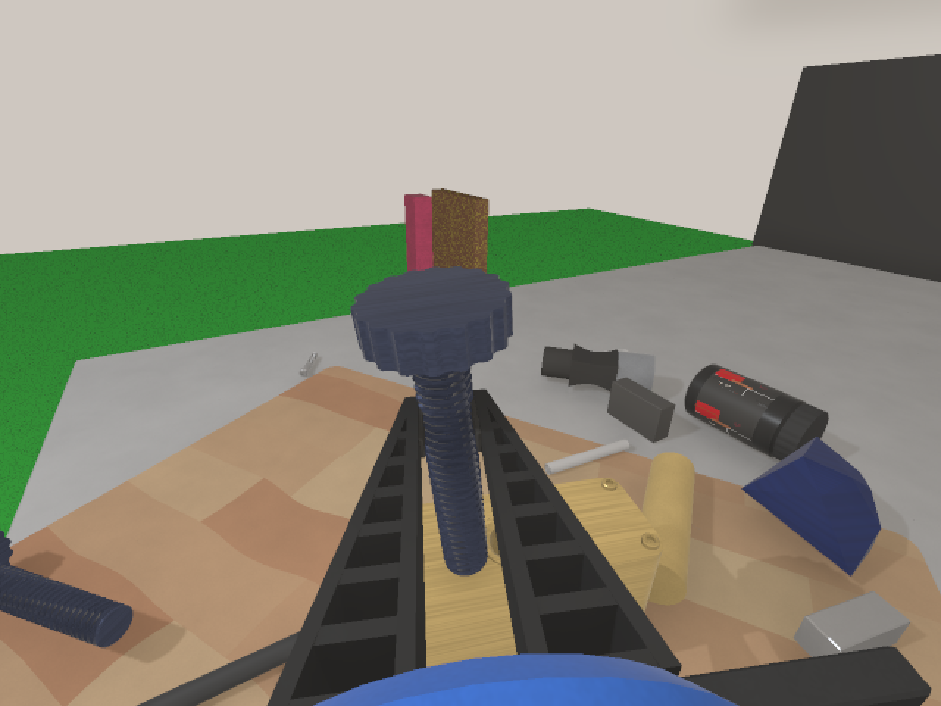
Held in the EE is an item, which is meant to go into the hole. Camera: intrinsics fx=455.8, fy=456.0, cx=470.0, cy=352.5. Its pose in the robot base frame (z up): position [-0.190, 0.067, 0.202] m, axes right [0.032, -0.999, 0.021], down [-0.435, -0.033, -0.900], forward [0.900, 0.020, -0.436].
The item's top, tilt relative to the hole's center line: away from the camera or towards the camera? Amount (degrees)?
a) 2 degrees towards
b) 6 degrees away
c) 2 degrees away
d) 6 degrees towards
d

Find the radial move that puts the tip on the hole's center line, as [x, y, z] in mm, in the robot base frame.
[10.5, -16.8, 0.0]

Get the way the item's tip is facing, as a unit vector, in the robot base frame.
[0.09, -0.10, -0.99]

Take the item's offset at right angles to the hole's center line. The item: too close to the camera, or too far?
Too close

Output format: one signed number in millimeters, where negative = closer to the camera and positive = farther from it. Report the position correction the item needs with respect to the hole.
11.4

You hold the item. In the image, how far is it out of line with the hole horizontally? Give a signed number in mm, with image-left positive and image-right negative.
+16.3 mm

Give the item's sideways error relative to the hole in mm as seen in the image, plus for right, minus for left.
-16.3 mm

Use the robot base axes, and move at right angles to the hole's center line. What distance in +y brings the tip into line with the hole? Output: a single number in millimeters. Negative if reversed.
-16.8

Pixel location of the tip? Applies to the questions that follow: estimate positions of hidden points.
x=466, y=556

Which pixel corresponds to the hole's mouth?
x=512, y=536

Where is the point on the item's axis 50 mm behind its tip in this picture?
x=452, y=450

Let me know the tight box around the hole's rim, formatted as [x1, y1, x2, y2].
[489, 519, 534, 555]

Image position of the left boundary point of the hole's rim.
x=489, y=534

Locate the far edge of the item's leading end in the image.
x=467, y=538

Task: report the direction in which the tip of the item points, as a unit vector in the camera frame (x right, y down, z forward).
[0.08, 0.85, 0.51]

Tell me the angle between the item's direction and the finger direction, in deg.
89 degrees

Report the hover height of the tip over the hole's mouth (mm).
1.1 mm

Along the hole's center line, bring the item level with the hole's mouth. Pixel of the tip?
x=466, y=558

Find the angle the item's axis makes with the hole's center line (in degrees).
8 degrees
